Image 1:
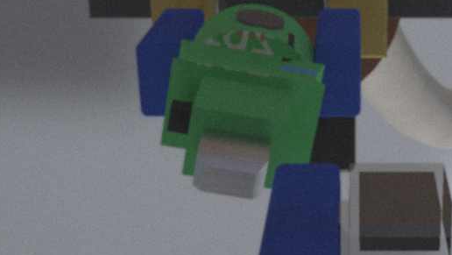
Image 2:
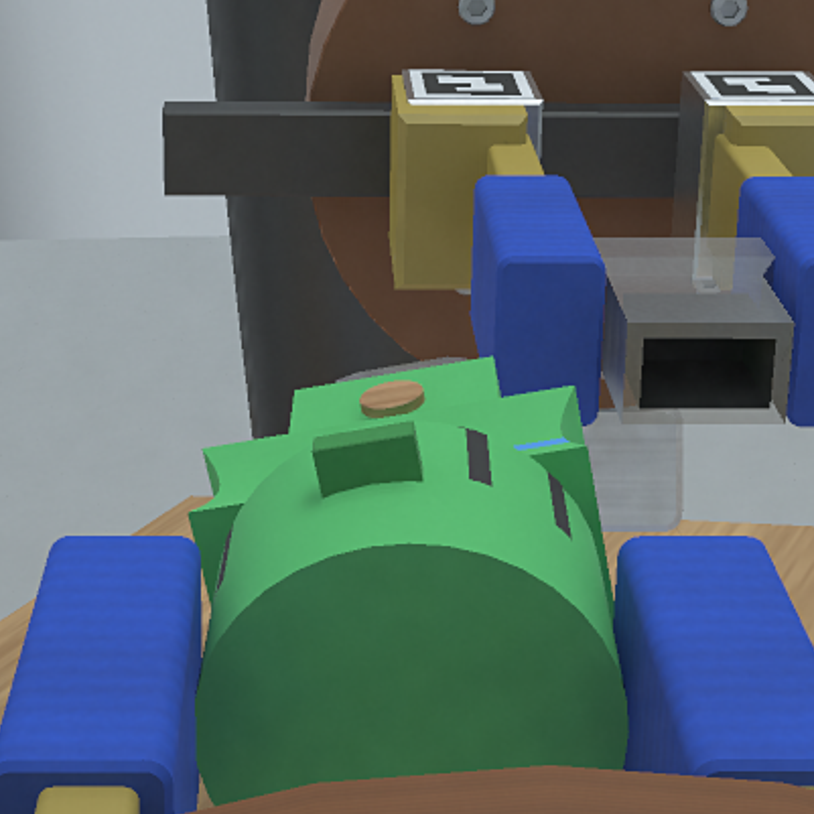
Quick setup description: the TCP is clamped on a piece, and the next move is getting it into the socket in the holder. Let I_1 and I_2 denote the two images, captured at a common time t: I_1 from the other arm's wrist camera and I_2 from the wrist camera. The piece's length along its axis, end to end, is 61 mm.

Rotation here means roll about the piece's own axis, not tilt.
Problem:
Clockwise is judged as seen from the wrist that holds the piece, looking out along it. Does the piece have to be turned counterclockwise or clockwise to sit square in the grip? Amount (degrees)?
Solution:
Clockwise, 12 deg
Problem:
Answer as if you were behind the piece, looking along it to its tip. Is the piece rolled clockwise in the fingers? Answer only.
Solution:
No
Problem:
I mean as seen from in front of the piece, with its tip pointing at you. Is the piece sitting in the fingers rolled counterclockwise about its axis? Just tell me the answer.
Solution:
No
